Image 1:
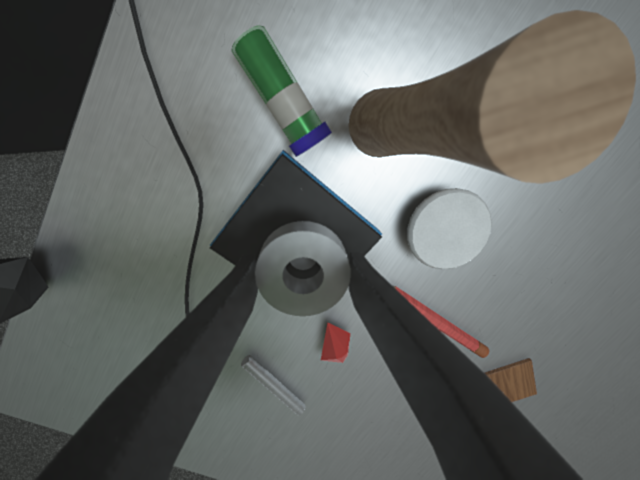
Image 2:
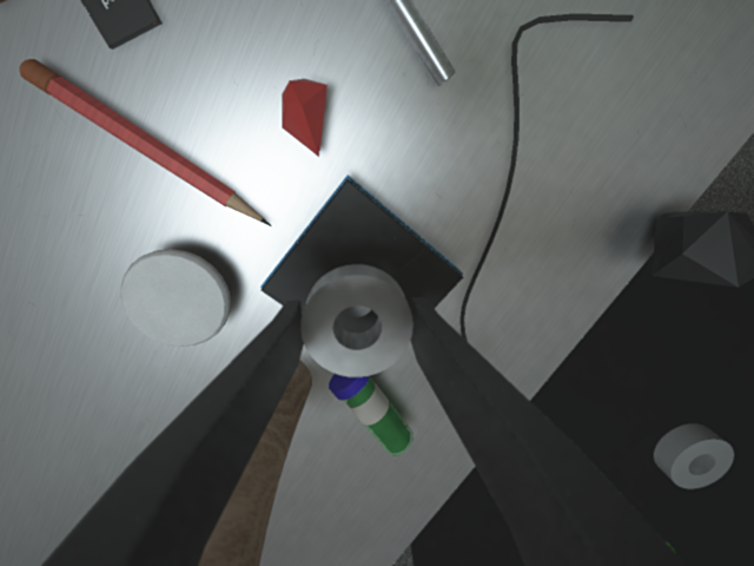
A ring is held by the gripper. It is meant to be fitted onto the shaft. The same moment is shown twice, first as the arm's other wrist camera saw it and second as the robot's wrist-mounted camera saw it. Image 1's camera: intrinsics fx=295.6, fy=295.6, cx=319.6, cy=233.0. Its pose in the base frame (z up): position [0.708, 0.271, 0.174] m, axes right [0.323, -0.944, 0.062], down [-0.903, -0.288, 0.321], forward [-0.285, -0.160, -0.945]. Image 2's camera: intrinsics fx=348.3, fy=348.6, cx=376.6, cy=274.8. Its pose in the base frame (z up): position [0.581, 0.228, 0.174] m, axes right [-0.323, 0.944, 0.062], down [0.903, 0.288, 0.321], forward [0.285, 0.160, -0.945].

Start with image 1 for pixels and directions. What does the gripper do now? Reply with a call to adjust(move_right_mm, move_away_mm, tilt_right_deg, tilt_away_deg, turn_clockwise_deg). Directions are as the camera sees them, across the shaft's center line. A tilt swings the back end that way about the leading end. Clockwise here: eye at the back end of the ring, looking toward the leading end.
adjust(-0.1, 1.3, 1, -1, 0)

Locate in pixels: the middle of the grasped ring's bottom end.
[303, 262]

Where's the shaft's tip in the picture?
[303, 257]

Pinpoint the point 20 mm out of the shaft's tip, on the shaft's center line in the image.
[303, 272]

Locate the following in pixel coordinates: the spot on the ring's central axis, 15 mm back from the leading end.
[303, 275]

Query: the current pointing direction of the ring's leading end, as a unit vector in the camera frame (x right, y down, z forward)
[-0.05, -0.34, 0.94]

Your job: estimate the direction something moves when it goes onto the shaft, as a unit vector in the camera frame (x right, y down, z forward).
[-0.06, -0.32, 0.95]

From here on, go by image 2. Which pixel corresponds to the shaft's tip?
[356, 301]

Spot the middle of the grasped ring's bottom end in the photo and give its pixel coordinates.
[356, 313]

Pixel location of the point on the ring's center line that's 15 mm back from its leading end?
[357, 327]

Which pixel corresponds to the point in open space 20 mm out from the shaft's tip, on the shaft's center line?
[357, 320]

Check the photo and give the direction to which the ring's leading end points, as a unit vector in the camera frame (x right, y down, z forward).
[-0.07, -0.30, 0.95]

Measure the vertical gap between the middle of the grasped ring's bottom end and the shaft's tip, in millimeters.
10 mm

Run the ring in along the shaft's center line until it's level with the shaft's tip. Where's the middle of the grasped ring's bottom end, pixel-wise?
[356, 304]

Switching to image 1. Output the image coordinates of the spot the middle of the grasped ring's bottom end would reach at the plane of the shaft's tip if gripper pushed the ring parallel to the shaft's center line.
[303, 255]
